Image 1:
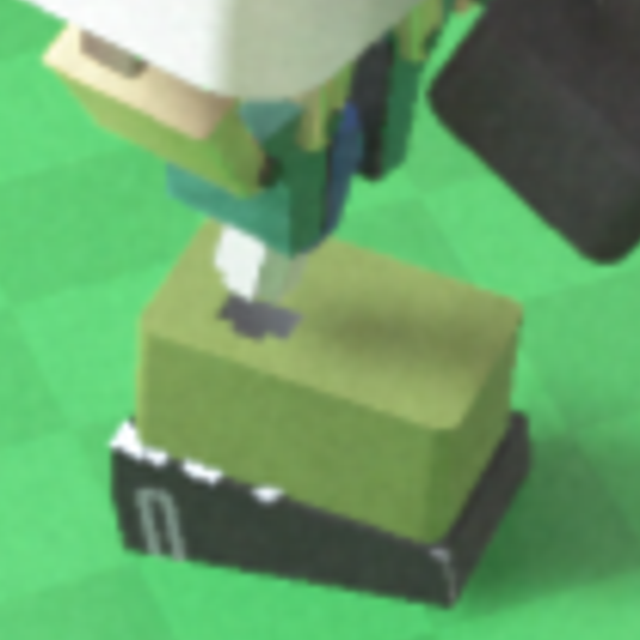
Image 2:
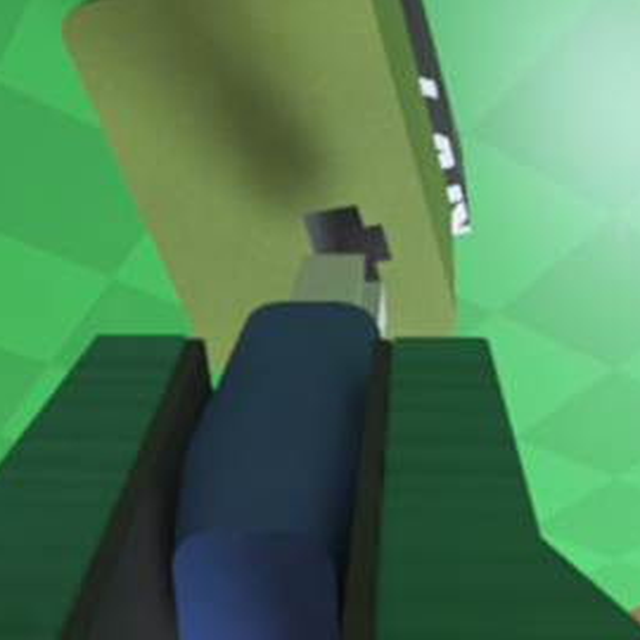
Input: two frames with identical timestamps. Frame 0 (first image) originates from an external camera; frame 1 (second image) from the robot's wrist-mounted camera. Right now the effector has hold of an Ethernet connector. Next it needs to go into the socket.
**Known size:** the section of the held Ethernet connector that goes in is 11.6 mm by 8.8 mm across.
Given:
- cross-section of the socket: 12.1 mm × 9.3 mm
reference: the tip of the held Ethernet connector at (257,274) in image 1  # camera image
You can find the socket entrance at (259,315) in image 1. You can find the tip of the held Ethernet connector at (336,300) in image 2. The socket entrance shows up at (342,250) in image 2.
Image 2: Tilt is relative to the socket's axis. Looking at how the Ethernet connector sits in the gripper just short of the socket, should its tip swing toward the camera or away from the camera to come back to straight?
Its tip should swing 10° toward the camera.
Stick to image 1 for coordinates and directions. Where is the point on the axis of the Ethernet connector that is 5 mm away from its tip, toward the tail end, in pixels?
(263,253)
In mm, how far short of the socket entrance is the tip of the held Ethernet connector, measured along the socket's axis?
8.3 mm
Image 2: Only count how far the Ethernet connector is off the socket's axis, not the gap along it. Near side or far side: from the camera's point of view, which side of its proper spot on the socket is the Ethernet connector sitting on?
Far side
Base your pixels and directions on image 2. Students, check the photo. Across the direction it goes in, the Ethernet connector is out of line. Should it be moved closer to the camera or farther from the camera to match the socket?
Closer
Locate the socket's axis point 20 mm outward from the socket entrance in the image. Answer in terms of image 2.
(318,375)
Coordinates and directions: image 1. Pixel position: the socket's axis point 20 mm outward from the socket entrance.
(266,219)
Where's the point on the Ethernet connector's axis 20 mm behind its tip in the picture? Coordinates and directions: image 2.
(306,423)
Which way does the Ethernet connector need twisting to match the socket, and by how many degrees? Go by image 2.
Counterclockwise, 12°
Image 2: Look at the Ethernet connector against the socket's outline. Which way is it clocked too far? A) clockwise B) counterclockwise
A
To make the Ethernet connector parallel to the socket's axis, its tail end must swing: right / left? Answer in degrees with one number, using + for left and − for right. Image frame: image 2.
-2
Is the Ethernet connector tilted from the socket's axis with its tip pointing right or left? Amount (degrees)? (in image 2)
2° right
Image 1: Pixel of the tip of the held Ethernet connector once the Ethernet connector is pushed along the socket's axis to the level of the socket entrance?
(254,314)
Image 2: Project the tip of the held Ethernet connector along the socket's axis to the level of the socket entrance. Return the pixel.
(344,255)
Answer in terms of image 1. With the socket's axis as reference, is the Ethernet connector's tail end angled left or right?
right
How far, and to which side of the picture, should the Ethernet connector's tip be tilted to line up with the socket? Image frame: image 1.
8° to the right
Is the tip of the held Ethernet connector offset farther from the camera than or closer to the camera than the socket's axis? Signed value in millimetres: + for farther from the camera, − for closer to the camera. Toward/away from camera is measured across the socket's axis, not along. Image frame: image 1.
0.2
